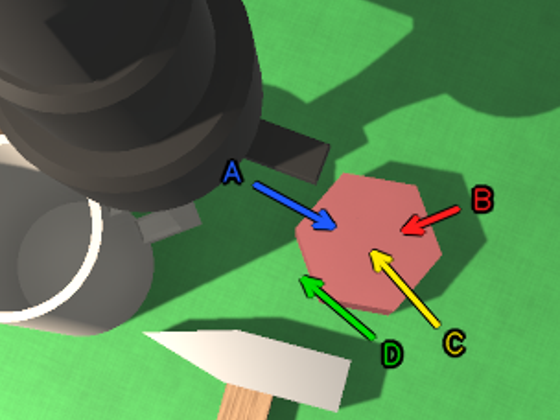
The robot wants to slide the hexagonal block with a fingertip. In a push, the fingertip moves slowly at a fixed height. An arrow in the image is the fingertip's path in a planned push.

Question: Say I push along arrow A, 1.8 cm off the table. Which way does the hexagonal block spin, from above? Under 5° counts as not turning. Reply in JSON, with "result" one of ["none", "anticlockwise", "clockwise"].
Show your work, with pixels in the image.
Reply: The push goes from [256, 185] to [331, 226].
In the image, it goes mostly right.
The center of mass is at [366, 246].
The push's line passes through the center of mass.
Pushing right, through the center of mass, slides it with almost no turn.
Answer: {"result": "none"}
